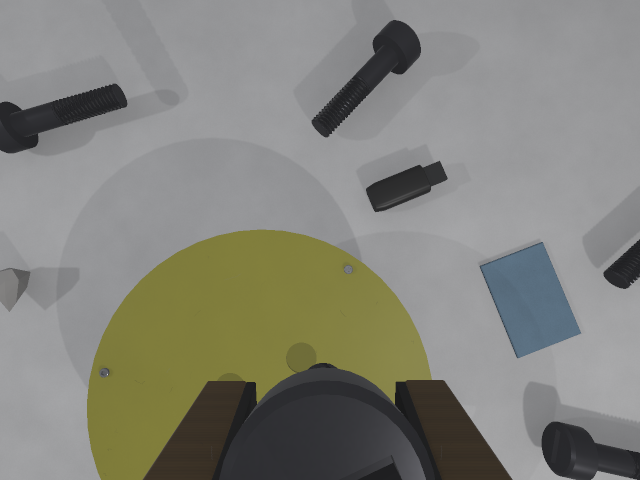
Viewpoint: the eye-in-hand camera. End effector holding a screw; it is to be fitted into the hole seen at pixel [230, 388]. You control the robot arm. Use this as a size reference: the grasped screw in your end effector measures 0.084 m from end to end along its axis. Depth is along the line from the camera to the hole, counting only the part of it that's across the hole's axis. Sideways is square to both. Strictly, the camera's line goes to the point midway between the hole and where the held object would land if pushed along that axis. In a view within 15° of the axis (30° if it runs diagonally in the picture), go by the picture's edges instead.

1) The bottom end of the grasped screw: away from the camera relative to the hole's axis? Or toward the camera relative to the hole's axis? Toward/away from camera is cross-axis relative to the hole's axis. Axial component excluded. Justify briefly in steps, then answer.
Tip at (322, 384), hole at (230, 388)
Gap along the axis ≈ 62.0 mm
Pushed straight in, it lands at (321, 345)
Its miss has a component of 75.8 px toward the camera
Scale that way ≈ 1.9 px/mm
Offset = 75.8 / 1.9 = 39.9 mm
Answer: toward

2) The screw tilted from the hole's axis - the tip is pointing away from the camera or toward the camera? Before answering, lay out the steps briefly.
Tip at (322, 384)
50 mm back along its center line: (324, 425)
If it were straight, that would be at (325, 460)
The difference has a component of 30.5 px toward the camera
At about 4.55 px/mm, that's 30.5 / 4.55 = 6.7 mm
Its tail end leans asin(6.7 / 50) = 8° that way, so its tip points away from the camera
Answer: away

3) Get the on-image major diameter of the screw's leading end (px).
42 px

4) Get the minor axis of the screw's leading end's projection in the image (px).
39 px

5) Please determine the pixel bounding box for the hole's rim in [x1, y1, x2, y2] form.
[214, 372, 245, 404]

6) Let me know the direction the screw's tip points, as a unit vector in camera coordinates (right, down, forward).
[0.00, 0.21, 0.98]

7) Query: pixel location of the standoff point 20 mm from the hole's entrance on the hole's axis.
(219, 403)
